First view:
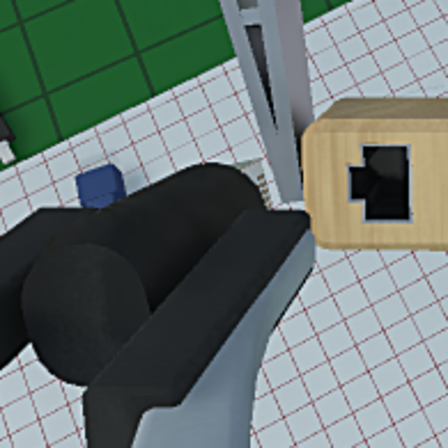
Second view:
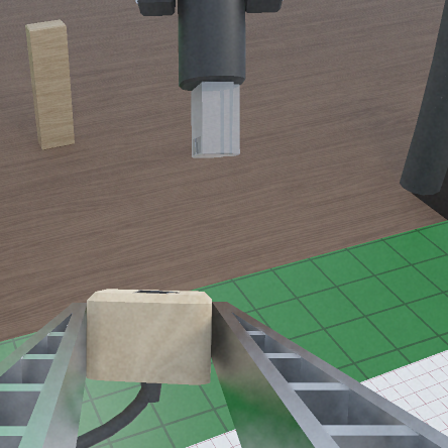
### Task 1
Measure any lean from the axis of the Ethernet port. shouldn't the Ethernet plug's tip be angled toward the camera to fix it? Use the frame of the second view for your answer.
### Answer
yes
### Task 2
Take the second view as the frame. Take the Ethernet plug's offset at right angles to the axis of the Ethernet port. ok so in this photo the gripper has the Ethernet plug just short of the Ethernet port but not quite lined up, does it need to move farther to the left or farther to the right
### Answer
farther to the left
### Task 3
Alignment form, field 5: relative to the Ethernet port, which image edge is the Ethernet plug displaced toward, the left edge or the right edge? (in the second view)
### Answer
Right edge
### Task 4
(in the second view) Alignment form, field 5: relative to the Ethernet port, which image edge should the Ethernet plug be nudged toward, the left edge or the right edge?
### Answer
Left edge
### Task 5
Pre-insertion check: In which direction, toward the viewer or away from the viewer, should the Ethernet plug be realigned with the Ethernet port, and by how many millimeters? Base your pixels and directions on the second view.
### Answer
Away from the viewer, 5.9 mm
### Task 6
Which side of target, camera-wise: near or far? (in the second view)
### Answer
Near.
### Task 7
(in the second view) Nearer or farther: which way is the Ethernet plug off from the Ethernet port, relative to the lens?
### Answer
Nearer
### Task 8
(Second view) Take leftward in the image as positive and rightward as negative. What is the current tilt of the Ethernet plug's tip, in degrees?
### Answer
-2°
